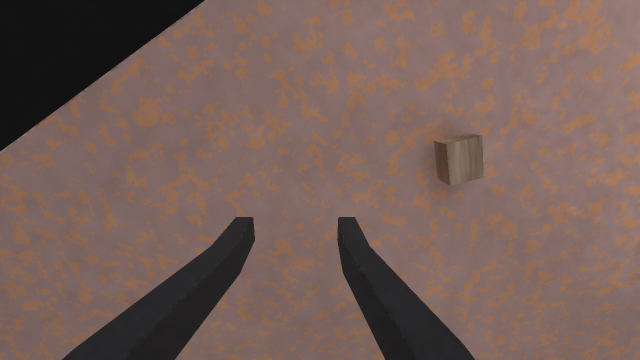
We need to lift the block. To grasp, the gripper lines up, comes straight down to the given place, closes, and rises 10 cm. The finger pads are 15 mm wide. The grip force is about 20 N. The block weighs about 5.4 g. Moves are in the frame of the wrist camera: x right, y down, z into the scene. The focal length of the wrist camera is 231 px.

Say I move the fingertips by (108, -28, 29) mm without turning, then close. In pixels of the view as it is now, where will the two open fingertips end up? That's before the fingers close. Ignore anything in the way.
(425, 178) and (493, 178)

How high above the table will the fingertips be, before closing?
6 mm

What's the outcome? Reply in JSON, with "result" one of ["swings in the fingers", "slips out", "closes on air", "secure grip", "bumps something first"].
{"result": "secure grip"}
